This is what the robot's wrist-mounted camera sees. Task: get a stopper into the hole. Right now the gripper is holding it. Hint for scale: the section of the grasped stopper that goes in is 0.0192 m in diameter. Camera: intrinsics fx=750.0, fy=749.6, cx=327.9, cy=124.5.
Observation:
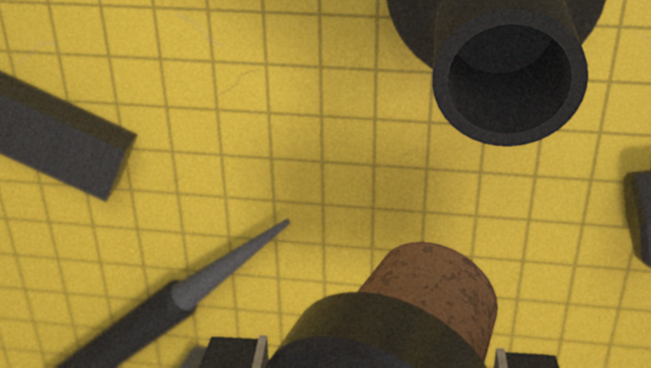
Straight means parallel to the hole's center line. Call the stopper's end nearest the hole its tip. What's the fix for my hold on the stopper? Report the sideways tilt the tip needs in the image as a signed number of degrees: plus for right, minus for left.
-17°

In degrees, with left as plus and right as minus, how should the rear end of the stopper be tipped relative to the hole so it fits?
-17°

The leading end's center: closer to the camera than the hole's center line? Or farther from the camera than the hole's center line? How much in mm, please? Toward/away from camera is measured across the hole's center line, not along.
Farther, 14.8 mm

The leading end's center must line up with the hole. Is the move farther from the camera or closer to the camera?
Closer

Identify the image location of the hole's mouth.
(508, 81)

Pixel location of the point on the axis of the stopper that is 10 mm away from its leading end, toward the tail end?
(411, 342)

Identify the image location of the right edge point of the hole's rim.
(571, 77)

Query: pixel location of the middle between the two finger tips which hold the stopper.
(379, 362)

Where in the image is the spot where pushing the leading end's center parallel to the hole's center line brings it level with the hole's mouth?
(439, 159)
